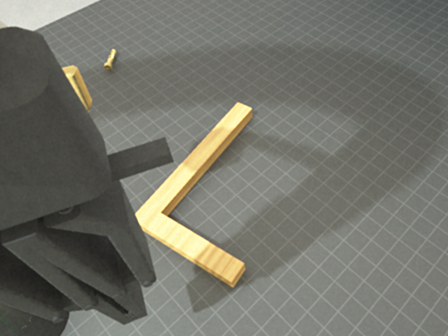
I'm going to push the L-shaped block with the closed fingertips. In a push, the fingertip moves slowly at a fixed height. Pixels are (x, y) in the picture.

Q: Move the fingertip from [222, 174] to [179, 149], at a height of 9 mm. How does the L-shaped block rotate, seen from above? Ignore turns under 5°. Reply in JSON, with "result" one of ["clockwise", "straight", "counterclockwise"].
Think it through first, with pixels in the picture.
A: In the picture, it goes mostly left.
The center of mass is at [197, 189].
The push's line passes above the center of mass.
Pushing left, above the center of mass, turns it counterclockwise.
Answer: {"result": "counterclockwise"}
